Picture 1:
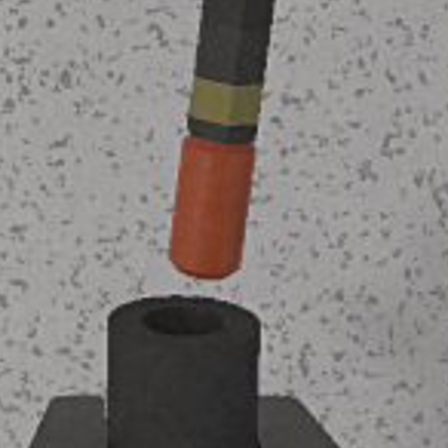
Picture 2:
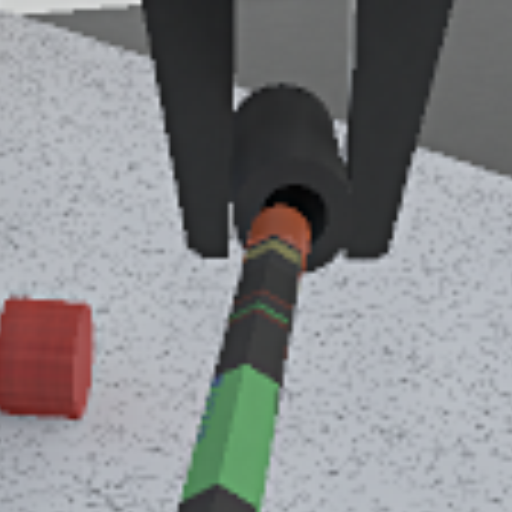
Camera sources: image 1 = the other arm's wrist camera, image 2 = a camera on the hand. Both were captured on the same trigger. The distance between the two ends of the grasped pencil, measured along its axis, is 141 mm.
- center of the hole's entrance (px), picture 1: [183, 320]
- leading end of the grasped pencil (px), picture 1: [202, 270]
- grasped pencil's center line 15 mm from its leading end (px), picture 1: [222, 125]
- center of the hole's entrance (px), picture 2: [293, 216]
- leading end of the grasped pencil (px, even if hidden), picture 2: [280, 232]
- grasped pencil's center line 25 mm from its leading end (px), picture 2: [267, 292]
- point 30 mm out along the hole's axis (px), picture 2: [306, 296]
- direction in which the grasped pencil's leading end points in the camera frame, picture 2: [0.18, -0.23, 0.95]
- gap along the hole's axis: 5 mm
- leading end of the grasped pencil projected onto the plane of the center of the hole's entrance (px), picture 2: [278, 220]
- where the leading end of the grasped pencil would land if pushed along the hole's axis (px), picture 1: [201, 319]
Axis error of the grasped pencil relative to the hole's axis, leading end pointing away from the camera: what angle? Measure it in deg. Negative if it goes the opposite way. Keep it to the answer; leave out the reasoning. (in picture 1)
2
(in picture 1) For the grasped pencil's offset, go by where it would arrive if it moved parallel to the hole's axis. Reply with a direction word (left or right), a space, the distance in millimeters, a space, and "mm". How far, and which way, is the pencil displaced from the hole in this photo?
right 2 mm
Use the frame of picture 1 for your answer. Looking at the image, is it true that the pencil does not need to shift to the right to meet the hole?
Yes
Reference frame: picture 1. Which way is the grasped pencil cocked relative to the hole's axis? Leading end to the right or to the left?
left
